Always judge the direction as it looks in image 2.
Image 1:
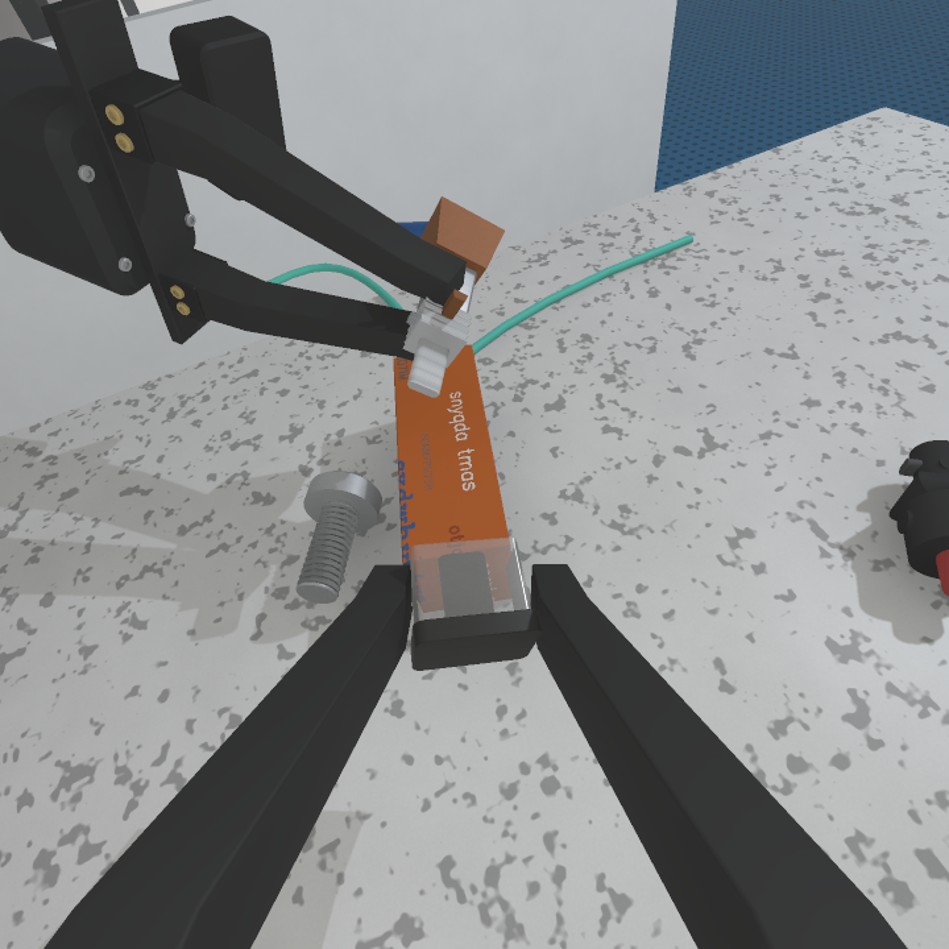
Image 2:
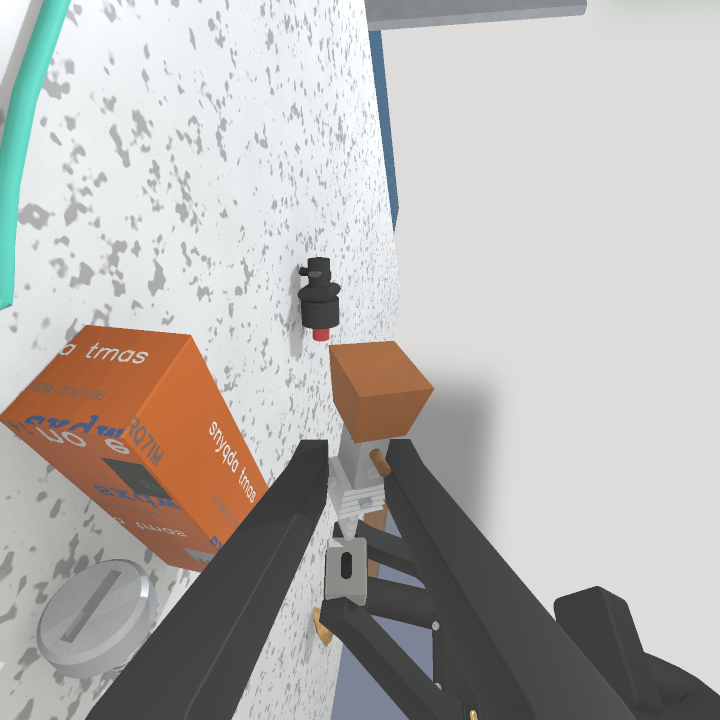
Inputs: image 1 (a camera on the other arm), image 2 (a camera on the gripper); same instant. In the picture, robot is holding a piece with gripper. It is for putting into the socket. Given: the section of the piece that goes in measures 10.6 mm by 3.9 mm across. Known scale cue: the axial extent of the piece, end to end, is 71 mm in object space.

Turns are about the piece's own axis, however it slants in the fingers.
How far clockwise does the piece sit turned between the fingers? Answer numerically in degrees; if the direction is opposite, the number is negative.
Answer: -21
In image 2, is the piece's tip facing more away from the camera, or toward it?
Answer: away
